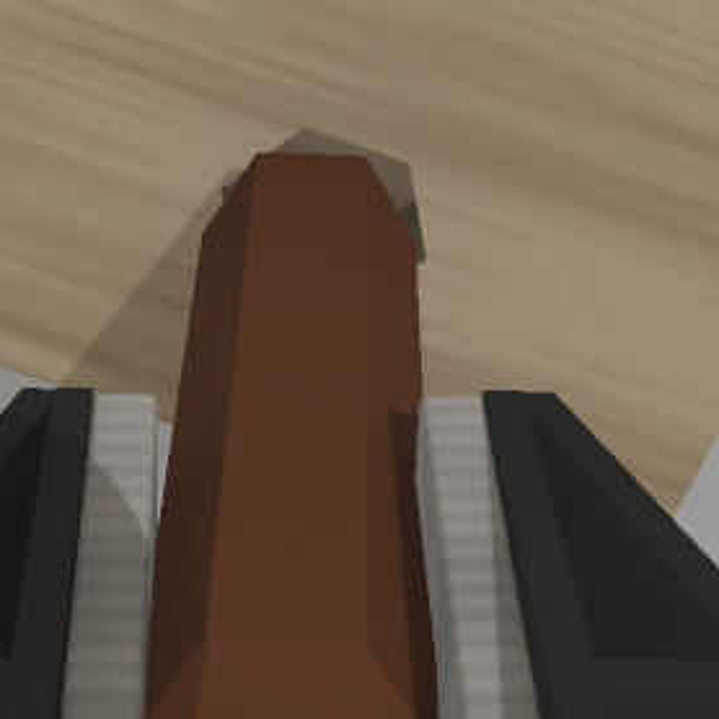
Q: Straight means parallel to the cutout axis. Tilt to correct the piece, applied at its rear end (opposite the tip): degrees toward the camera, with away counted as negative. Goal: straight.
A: -2.0°
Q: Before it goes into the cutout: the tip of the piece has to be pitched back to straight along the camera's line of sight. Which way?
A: Toward the lens
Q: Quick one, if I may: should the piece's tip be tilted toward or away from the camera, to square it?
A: Toward
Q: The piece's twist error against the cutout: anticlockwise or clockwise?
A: The twist error is anticlockwise.
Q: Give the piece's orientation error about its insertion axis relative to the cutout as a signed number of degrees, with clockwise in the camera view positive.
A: -18.2°
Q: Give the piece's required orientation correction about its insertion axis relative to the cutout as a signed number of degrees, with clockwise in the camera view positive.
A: 18.2°
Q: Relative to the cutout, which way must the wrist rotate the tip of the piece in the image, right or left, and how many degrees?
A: Right, 1.9 degrees
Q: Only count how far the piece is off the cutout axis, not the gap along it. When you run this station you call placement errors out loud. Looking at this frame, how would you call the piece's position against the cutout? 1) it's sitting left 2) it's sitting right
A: 1
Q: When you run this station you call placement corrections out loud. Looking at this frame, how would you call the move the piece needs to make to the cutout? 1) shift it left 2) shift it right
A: 2
